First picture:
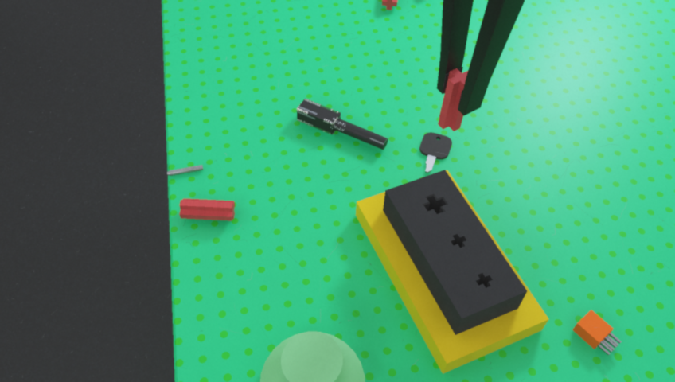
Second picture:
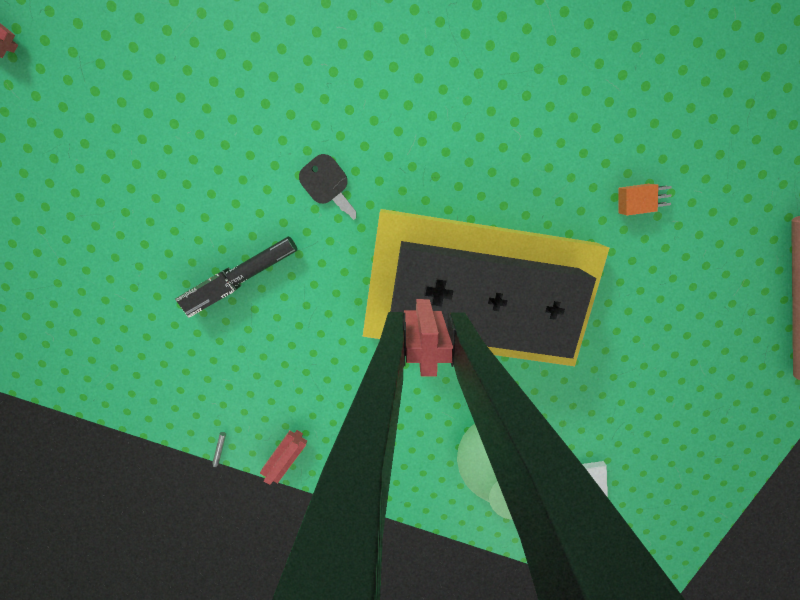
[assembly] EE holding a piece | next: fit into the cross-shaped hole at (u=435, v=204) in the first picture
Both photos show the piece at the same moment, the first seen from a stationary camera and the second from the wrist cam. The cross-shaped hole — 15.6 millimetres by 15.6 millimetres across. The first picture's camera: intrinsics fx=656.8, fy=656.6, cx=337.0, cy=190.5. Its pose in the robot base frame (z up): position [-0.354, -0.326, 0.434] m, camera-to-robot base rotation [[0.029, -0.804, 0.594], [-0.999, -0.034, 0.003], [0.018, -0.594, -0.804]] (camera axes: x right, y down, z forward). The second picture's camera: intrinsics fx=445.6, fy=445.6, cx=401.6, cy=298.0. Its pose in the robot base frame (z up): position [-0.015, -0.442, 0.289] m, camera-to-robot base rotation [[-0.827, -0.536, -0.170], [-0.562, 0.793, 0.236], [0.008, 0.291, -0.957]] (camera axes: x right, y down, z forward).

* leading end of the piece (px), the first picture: (449, 122)
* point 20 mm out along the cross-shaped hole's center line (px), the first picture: (439, 187)
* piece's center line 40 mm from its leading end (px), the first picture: (460, 78)
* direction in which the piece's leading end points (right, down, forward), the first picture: [-0.04, 0.60, 0.80]
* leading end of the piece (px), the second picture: (422, 316)
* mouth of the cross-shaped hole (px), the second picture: (439, 293)
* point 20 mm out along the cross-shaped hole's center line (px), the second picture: (442, 304)
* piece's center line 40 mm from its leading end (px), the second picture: (429, 354)
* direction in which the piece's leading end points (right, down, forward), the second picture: [-0.01, -0.27, 0.96]
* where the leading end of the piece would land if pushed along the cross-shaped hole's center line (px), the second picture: (416, 276)
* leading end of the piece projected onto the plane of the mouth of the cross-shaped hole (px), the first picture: (435, 185)

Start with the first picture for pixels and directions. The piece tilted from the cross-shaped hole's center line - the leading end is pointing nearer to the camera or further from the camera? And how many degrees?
nearer, 1 deg

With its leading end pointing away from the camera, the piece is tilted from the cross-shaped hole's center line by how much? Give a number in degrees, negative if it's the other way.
-1

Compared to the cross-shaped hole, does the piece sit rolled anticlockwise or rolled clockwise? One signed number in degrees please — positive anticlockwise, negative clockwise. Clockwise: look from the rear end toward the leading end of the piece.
8

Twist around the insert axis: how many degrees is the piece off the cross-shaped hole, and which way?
8°, counterclockwise

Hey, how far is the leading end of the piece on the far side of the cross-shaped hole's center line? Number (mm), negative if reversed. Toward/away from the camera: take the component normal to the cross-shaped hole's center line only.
17

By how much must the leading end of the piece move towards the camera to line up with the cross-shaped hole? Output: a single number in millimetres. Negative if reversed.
17

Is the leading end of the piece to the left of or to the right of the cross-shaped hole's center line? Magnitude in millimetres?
left, 3 mm

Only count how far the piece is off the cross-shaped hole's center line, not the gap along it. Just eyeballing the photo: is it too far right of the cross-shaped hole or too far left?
It's too far left.

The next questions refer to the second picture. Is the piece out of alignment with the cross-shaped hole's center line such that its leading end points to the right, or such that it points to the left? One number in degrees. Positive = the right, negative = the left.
-1

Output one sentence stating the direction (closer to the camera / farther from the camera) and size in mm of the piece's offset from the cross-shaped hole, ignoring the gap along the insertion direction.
The piece is 13 mm closer to the camera.

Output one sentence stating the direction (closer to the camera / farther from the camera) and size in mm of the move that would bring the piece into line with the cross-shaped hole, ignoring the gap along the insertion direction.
Move it 13 mm farther from the camera.
